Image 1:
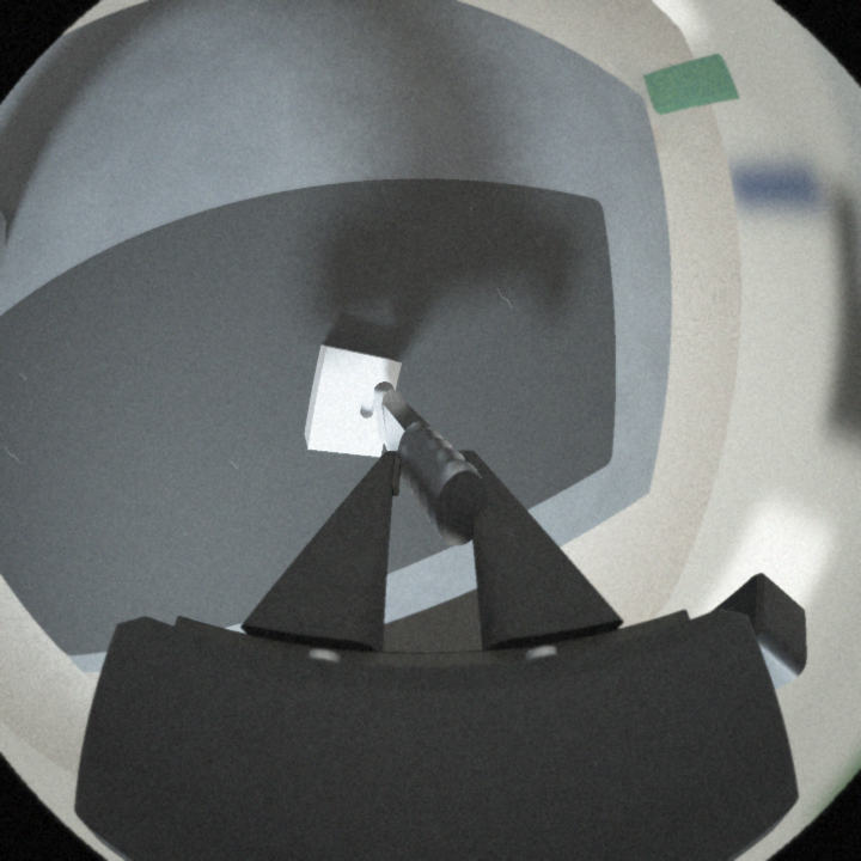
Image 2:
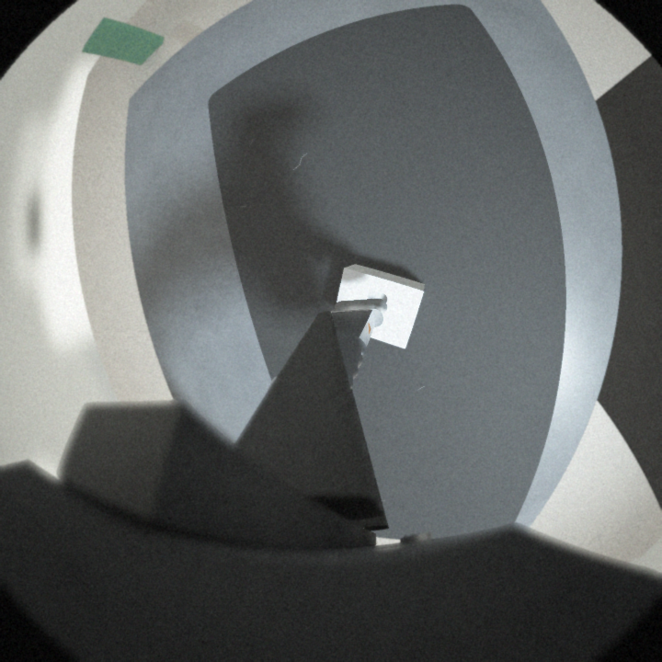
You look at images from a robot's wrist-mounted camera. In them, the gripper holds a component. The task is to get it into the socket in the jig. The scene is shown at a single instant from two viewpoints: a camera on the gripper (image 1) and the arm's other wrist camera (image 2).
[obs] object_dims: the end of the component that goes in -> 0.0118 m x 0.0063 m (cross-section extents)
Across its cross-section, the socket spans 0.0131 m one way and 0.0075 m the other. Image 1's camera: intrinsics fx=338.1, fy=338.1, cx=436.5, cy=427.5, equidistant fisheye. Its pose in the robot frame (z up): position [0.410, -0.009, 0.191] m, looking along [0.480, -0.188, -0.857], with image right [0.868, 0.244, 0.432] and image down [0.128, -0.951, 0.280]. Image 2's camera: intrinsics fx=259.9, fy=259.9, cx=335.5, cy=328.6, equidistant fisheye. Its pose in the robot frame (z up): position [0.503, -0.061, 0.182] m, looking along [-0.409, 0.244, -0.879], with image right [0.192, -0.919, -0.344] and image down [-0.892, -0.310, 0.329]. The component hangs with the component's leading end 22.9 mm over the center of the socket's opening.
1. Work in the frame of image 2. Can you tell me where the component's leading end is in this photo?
(362, 304)
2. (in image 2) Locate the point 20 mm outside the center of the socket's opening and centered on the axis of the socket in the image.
(370, 305)
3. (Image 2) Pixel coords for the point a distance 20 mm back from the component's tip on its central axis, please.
(354, 317)
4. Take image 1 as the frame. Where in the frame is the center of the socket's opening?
(368, 406)
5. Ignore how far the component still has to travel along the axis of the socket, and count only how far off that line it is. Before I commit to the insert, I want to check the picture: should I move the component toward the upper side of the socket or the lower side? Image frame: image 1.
Move it toward the lower side in the picture.
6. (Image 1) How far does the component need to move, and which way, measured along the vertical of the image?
3.6 mm toward the bottom
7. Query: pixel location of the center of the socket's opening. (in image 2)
(377, 297)
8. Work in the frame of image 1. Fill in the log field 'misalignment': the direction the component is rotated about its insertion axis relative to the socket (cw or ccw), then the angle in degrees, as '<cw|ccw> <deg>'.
ccw 20
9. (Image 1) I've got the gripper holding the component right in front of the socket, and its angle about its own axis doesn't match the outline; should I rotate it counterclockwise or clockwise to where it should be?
Rotate it 20° clockwise.
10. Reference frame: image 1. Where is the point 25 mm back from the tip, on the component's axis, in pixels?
(397, 428)
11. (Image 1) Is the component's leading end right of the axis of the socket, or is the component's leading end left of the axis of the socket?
right
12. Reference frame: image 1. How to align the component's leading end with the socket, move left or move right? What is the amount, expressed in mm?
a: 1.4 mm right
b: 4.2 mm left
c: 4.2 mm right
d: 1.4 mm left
d
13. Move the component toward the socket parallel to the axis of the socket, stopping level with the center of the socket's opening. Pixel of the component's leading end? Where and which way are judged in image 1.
(370, 399)
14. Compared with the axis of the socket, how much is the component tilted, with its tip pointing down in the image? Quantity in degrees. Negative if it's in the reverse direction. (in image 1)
-3
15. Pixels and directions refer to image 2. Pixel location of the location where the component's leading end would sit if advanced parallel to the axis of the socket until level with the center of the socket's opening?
(371, 295)
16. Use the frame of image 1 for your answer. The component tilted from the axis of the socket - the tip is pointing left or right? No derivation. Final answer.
right
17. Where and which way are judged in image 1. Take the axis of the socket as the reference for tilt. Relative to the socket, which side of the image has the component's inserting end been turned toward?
Right
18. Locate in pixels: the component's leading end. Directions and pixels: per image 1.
(383, 409)
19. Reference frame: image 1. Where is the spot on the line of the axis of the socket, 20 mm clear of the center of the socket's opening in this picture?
(378, 416)
